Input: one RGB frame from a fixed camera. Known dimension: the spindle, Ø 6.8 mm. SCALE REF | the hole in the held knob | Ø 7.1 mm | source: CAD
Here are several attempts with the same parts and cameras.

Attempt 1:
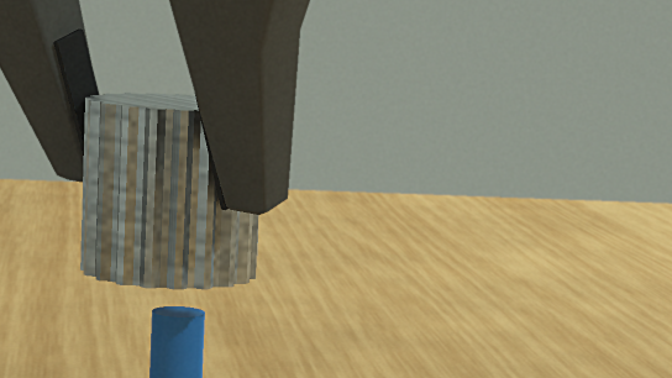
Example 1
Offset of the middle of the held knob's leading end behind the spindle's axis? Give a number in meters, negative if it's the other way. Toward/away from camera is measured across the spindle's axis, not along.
-0.0026

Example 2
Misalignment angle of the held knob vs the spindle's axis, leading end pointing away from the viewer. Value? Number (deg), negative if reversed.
0

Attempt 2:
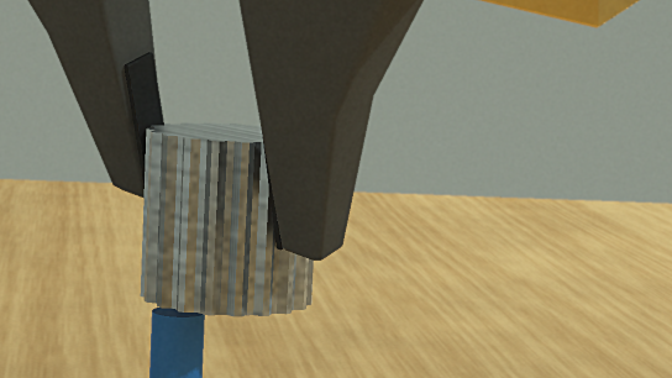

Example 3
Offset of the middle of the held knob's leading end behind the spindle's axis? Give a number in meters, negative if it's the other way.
0.0017

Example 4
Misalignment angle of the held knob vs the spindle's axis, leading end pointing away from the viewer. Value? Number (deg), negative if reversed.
0

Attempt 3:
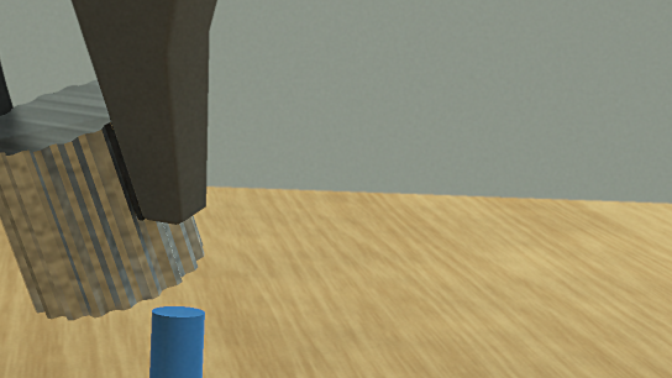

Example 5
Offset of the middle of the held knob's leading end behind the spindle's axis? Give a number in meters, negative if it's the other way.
-0.0081

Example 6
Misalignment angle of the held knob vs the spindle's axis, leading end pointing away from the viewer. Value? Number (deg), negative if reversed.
13

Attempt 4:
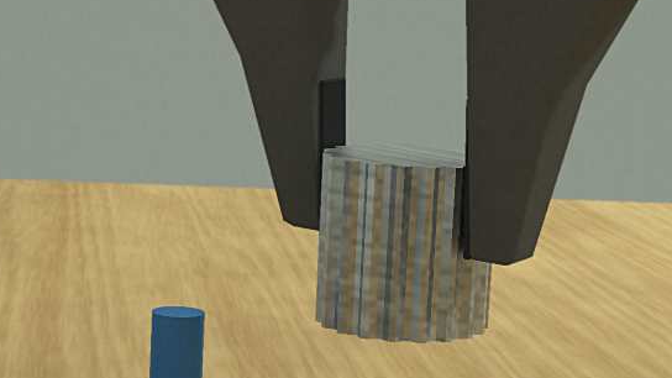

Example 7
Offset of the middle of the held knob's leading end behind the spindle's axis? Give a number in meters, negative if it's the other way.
-0.0013

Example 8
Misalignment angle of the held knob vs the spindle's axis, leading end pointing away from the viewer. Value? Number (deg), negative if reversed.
1

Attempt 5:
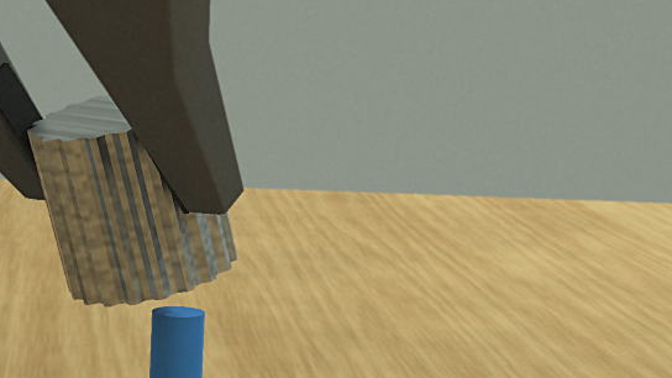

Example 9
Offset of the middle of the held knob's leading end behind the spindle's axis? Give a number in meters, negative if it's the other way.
0.0015

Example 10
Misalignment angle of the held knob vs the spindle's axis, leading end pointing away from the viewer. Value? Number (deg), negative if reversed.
9

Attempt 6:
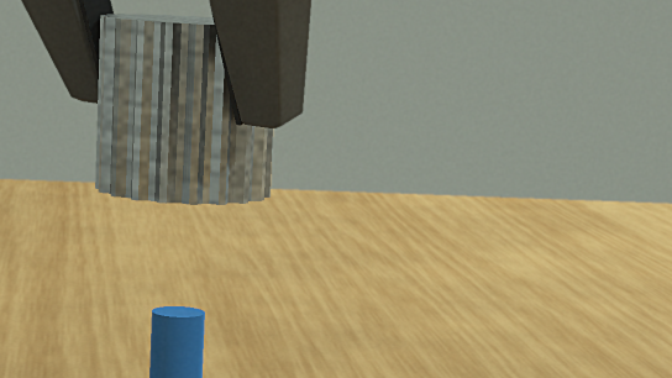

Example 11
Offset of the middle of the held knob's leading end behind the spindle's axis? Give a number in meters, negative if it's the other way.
0.0000

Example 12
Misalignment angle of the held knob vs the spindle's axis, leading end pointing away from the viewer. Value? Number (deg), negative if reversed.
0
